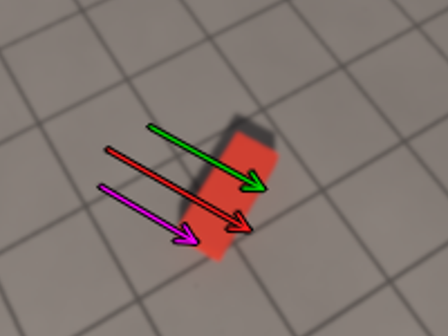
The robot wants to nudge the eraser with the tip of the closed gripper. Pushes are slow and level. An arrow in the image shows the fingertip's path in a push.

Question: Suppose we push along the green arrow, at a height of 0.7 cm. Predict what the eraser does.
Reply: It slides, and turns clockwise by about 55° (seen from above).
